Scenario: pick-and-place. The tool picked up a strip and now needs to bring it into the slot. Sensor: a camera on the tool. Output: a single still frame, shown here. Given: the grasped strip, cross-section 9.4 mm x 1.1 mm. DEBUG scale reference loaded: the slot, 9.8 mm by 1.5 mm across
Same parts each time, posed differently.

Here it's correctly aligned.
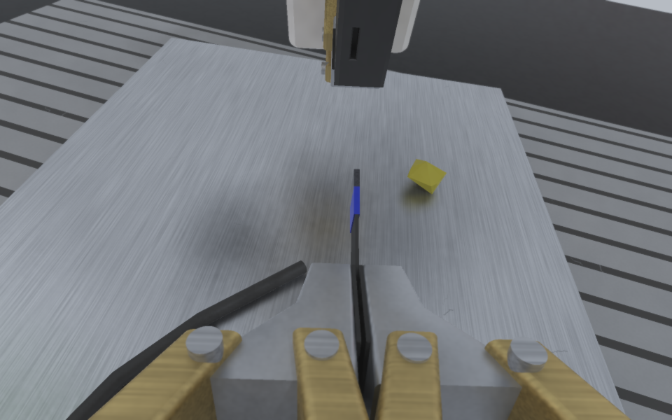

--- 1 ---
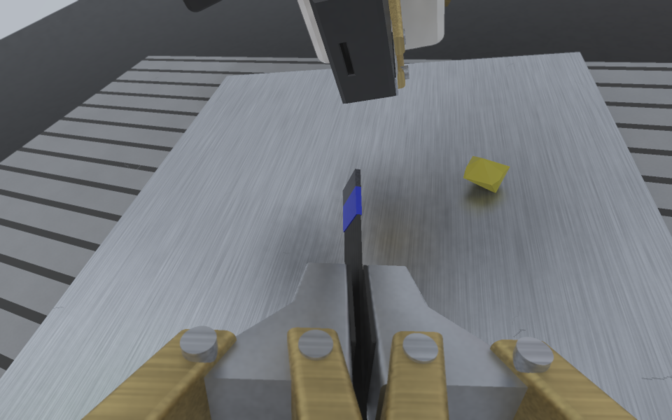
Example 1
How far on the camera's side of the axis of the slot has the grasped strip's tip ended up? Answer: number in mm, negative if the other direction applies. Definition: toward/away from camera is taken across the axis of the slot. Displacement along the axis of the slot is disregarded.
-3.9

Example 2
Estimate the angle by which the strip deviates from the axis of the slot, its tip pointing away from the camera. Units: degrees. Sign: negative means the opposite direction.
0

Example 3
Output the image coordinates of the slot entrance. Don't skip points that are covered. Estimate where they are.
(347, 60)

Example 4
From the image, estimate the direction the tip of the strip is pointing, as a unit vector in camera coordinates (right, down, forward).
[0.00, -0.90, 0.44]

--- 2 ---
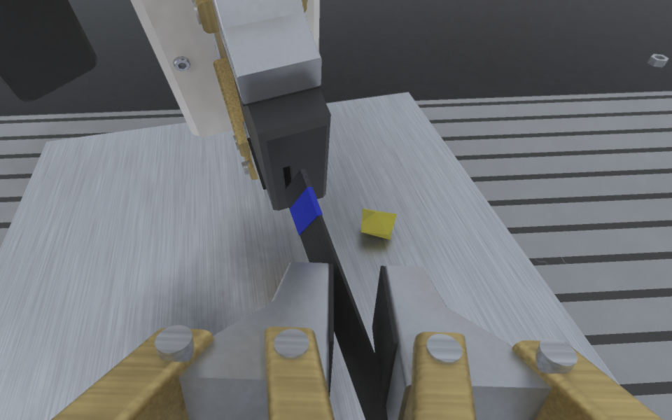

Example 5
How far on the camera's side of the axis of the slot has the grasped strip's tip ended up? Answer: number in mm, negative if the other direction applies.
7.8

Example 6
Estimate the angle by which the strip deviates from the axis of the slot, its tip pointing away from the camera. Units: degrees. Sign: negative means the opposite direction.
-5

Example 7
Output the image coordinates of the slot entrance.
(288, 178)

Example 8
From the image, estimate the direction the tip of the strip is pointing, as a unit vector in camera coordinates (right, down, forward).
[-0.35, -0.89, 0.31]

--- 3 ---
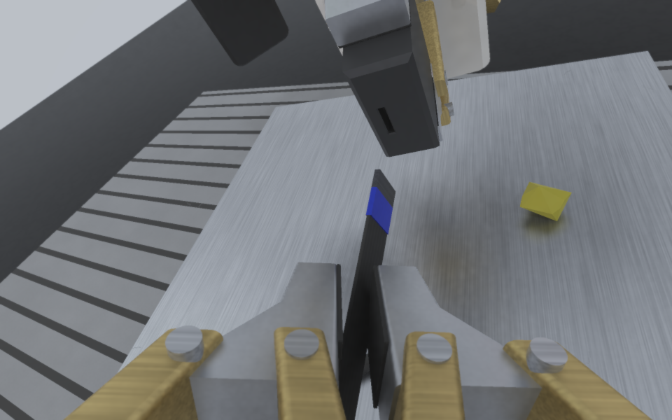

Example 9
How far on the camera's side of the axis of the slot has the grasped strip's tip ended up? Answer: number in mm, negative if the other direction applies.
4.2

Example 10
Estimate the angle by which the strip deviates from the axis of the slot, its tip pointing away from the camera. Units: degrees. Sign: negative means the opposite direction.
-2

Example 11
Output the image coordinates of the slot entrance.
(386, 121)

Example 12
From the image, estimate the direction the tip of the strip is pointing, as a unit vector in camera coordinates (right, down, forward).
[0.22, -0.90, 0.38]

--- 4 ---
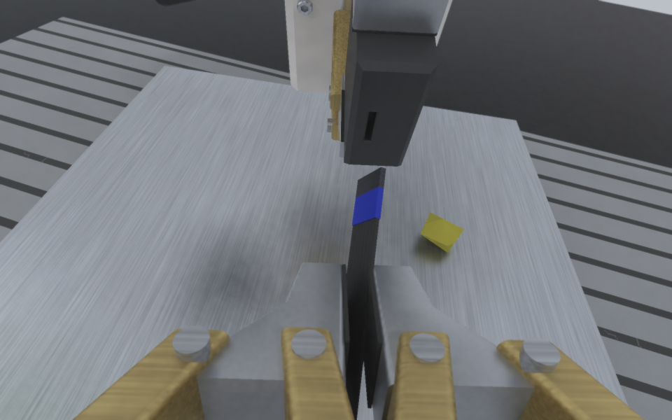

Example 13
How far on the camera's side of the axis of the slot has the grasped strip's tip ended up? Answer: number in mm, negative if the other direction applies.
0.2

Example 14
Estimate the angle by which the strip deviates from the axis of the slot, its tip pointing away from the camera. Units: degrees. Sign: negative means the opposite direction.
-9

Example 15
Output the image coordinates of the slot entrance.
(370, 127)

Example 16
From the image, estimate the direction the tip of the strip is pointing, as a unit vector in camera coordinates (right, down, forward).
[0.14, -0.95, 0.27]
